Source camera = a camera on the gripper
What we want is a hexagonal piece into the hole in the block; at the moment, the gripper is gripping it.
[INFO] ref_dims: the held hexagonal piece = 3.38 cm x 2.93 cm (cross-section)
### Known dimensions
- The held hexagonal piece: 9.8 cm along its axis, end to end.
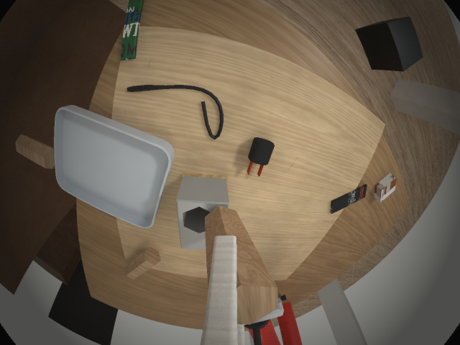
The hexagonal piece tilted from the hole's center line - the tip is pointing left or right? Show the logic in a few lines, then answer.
Tip at (222, 222)
50 mm back along its center line: (230, 252)
If it were straight, that would be at (225, 268)
The difference has a component of 3.3 px right
At about 1.44 px/mm, that's 3.3 / 1.44 = 2.3 mm
Its tail end leans asin(2.3 / 50) = 3° that way, so its tip points left
Final answer: Left
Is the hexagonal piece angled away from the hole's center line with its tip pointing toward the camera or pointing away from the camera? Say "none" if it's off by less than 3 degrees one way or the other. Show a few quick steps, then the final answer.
If it were straight, the hexagonal piece would be seen about 44° from end-on
It's seen about 25° from end-on
Its tail end leans 44 - 25 = 19° toward the camera, so its tip points away from the camera
Final answer: Away
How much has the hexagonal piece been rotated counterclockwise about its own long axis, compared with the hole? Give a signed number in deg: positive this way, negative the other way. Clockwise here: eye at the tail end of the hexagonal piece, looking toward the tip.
15
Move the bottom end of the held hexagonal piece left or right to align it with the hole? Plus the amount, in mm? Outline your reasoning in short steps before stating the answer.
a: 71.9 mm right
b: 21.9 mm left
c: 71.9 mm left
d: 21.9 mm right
Tip at (222, 222), hole at (199, 220)
Gap along the axis ≈ 6.8 mm
Pushed straight in, it lands at (221, 217)
Its miss has a component of 22.6 px right
Scale that way ≈ 1.03 px/mm
Offset = 22.6 / 1.03 = 21.9 mm
Final answer: b
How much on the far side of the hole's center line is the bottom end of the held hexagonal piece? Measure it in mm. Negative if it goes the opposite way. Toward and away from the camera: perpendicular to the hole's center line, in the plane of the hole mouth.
-5.6
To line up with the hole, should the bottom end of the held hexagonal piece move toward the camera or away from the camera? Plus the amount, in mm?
5.6 mm away
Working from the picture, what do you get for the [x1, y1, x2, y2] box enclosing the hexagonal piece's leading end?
[205, 206, 238, 236]
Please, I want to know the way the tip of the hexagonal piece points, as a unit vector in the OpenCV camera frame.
[-0.15, -0.14, 0.98]
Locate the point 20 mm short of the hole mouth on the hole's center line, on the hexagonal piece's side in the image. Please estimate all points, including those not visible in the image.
(197, 236)
